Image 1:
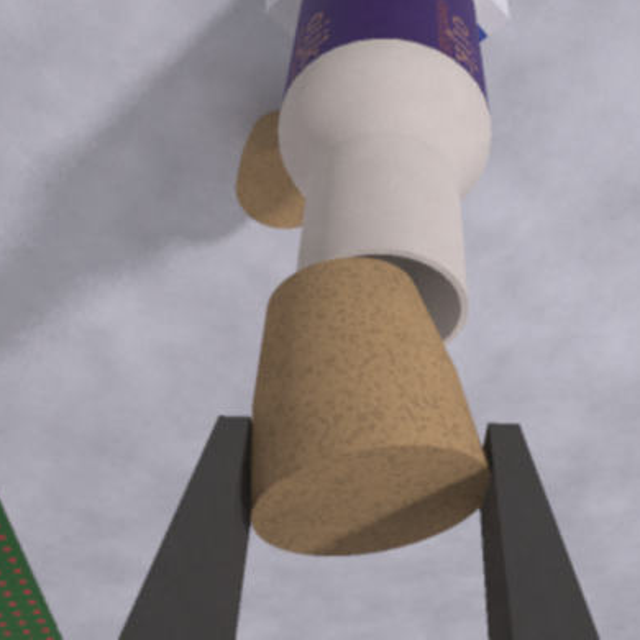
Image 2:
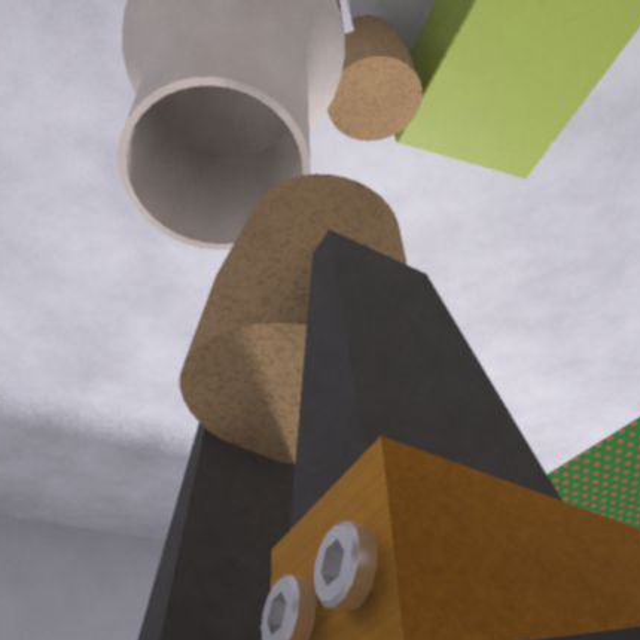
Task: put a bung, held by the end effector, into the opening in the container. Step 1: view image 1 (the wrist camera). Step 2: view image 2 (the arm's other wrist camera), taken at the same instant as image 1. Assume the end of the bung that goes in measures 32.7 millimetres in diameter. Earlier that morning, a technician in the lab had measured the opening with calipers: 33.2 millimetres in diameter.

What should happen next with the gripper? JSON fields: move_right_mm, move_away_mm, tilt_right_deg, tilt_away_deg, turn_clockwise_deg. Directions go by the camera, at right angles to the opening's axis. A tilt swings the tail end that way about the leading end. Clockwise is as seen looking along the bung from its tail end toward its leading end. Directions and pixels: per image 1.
{"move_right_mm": 7.0, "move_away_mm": 19.3, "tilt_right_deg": -10, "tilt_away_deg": -3, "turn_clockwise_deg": 0}

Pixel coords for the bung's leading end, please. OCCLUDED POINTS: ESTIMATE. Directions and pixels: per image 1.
(342, 308)

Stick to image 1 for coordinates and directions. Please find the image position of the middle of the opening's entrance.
(380, 311)

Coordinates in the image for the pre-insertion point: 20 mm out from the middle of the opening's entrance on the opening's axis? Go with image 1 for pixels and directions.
(378, 392)

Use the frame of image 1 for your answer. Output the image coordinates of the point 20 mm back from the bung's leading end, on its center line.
(358, 408)

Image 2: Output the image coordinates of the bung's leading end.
(324, 235)

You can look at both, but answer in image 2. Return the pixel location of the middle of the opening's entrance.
(215, 171)

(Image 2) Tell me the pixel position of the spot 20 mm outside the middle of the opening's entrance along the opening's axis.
(205, 231)

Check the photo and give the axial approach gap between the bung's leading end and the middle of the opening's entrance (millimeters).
16

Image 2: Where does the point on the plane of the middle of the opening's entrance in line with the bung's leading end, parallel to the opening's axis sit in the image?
(322, 186)

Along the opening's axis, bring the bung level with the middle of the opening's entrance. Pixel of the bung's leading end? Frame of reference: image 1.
(347, 242)

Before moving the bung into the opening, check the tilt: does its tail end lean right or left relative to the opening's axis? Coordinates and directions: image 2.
Left

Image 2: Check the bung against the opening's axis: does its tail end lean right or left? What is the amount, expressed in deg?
7° left
